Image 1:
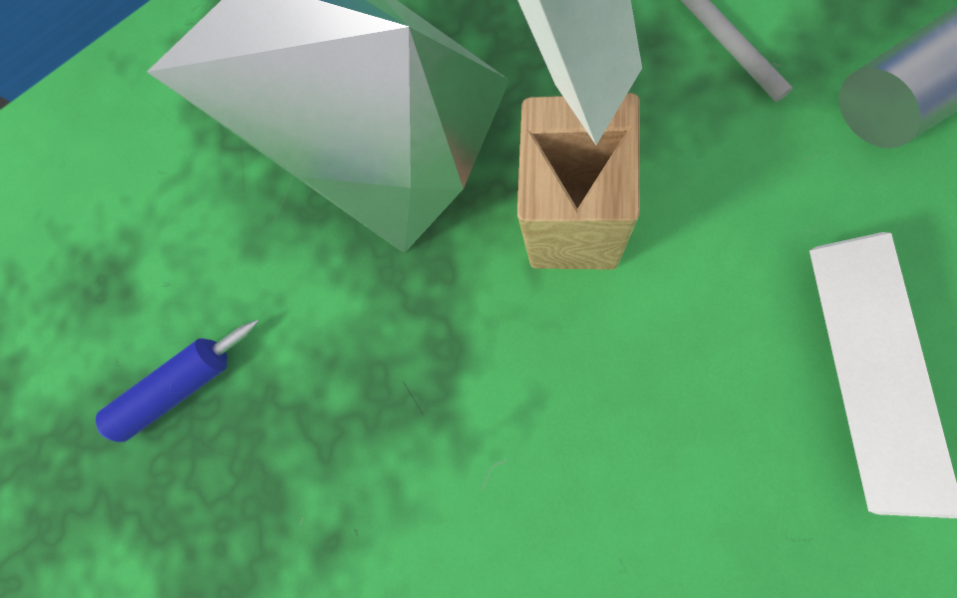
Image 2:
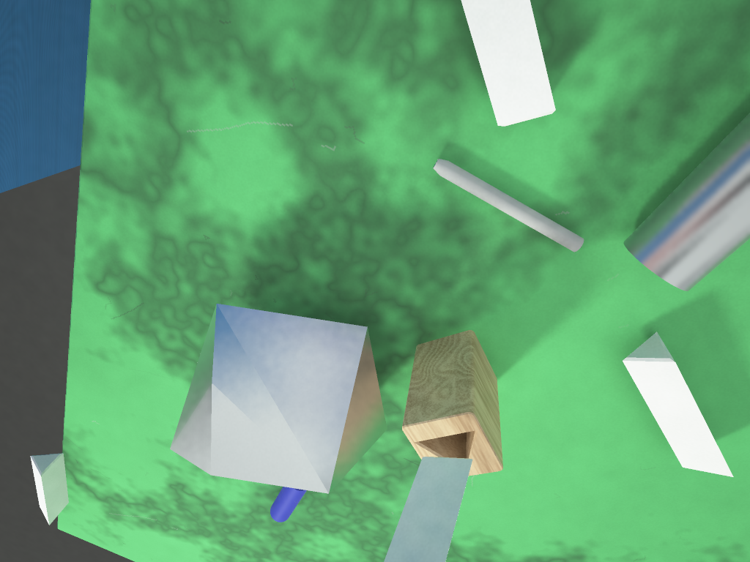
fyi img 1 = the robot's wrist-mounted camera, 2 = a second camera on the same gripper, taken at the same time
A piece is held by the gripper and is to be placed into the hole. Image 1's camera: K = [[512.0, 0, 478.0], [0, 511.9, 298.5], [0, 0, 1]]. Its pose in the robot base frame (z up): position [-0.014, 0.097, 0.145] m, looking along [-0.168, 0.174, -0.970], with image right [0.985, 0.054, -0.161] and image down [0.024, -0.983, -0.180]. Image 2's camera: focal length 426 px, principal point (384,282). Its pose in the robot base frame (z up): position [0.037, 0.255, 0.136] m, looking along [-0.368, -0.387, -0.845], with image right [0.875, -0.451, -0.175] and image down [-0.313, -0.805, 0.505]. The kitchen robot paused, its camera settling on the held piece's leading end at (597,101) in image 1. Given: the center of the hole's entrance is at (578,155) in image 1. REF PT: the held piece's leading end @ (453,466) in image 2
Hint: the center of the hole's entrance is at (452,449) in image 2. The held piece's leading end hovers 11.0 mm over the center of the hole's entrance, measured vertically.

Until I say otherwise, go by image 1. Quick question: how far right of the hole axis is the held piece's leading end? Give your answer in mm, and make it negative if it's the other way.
3

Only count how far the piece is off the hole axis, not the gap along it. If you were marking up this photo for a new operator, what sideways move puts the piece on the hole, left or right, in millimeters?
Left, 3 mm

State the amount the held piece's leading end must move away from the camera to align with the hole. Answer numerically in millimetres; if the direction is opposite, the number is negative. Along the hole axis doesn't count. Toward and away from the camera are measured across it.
-6

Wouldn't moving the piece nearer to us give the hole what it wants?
Yes

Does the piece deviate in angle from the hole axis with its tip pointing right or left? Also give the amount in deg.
right, 14°
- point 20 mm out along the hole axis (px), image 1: (581,103)
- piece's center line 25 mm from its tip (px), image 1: (567,9)
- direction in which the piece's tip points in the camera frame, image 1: [0.39, 0.19, 0.90]
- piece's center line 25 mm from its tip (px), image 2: (427,552)
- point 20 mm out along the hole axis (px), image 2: (449,507)
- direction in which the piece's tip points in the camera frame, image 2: [0.38, -0.55, 0.74]
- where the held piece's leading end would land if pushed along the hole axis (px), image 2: (455,436)
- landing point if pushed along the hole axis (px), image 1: (594,130)

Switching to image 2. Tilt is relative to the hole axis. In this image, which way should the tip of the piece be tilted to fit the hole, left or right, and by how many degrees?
Left, 13 degrees

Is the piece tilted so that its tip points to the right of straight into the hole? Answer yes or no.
yes
